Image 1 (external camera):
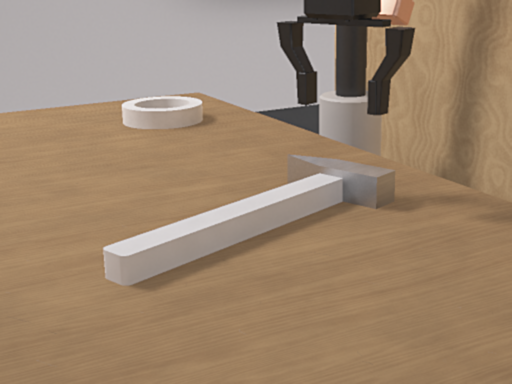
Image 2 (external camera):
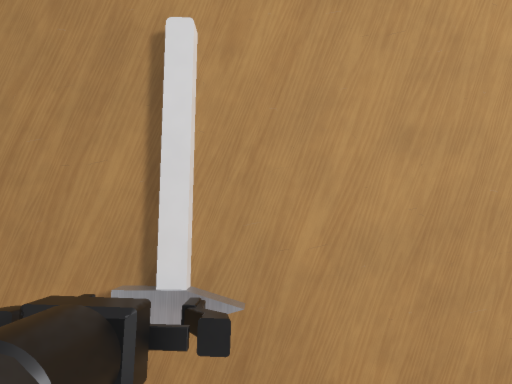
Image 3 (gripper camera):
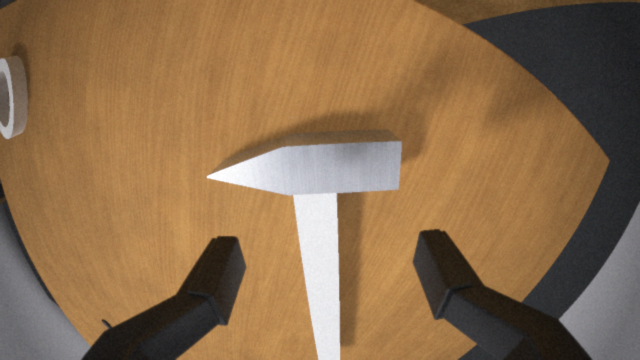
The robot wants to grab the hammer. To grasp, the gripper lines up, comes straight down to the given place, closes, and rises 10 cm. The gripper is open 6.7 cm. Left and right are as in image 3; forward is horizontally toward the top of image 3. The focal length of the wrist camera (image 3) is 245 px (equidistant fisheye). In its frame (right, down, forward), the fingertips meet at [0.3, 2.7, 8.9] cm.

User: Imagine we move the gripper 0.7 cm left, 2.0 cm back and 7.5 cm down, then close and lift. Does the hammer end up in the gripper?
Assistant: Yes

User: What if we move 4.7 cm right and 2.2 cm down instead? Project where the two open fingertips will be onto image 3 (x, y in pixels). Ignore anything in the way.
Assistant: [358, 223] and [482, 213]

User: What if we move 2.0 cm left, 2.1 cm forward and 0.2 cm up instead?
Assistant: [182, 208] and [373, 205]

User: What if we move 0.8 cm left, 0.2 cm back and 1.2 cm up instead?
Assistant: [215, 276] and [401, 275]

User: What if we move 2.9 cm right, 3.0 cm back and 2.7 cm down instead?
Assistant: [319, 262] and [437, 253]
